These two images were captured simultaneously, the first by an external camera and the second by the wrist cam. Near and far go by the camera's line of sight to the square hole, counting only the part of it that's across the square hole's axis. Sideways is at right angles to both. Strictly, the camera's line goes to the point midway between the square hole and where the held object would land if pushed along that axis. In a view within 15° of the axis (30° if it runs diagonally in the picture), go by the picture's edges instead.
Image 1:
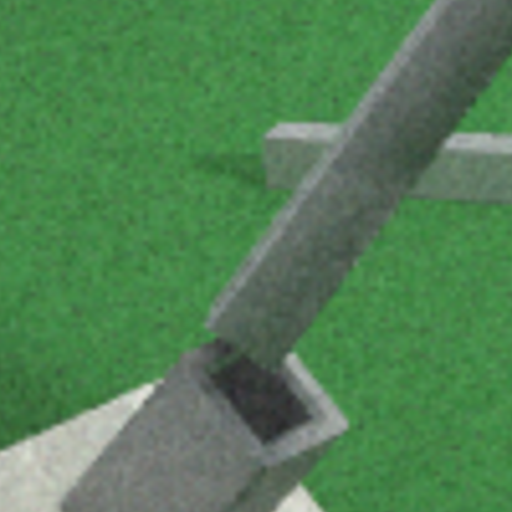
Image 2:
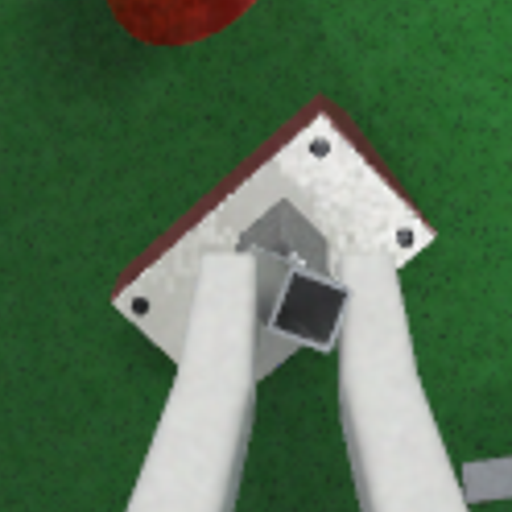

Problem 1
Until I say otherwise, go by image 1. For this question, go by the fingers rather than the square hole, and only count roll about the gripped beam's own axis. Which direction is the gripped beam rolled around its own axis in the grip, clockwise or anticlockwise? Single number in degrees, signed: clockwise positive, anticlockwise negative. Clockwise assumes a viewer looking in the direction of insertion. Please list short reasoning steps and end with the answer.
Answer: Across its tip, its midline runs from [208, 314] to [277, 362]
Square in the fingers, that would run from [209, 320] to [276, 356]
So it's rolled about 21° clockwise
Final answer: 21
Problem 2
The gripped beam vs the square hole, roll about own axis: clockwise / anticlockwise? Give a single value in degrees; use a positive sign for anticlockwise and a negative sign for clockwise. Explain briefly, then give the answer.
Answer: Across its tip, its midline runs from [208, 314] to [277, 362]
Matched to the square hole, that would run from [213, 310] to [273, 365]
So it's rolled about 25° anticlockwise
Final answer: 25
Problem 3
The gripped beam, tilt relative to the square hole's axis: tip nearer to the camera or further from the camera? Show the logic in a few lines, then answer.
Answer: If it were straight, the gripped beam would be seen about 52° from end-on
It's seen about 73° from end-on
Its rear end leans 73 - 52 = 21° further from the camera, so its tip points nearer to the camera
Final answer: nearer
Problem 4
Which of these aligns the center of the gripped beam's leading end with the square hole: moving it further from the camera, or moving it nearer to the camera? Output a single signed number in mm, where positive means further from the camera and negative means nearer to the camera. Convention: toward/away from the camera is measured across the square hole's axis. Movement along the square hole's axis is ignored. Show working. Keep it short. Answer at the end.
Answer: Image 1: tip at [243, 338], square hole at [265, 392]
Image 2: tip at [261, 271], square hole at [280, 288]
Let g be the gap along the axis, d the offset away from image 1's camera, and s the offset to the right in image 1
s ≈ -6.1 mm
In image 1 it looks 3.0 mm out along the axis: 0.78 g + 0.62 d + 0.01 s = 3.0
In image 2 it looks -3.6 mm out along the axis: 0.42 g - 0.8 d + 0.43 s = -3.6
Solving: g = 2.1 mm, d = 2.3 mm
Final answer: -2.3
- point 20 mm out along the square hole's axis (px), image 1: [355, 286]
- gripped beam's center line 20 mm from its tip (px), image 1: [342, 204]
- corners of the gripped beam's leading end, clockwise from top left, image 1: [212, 301], [281, 349], [274, 376], [204, 326]
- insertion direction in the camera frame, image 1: [-0.55, 0.70, 0.45]
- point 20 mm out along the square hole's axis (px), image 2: [278, 329]
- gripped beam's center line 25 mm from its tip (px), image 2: [273, 280]
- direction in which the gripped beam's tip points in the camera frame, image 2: [-0.13, -0.02, 0.99]
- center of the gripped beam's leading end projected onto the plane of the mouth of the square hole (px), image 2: [262, 267]
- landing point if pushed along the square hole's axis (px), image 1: [234, 348]
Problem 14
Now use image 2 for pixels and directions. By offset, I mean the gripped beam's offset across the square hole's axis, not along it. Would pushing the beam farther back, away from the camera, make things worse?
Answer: No
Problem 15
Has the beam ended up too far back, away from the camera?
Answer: No
